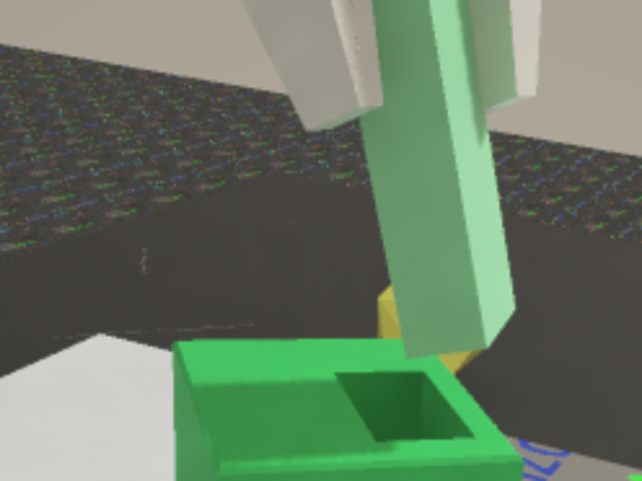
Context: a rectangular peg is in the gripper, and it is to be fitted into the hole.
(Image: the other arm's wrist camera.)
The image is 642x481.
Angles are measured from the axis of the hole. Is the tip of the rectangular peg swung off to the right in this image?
Yes.
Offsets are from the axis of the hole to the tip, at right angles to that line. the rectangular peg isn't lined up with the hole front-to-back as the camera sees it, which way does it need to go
forward, toward the camera
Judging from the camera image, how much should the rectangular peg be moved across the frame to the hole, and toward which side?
8.8 mm toward the left
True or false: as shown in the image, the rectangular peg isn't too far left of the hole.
True
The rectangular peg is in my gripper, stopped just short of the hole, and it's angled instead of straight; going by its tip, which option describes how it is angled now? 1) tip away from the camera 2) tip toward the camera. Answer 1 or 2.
2
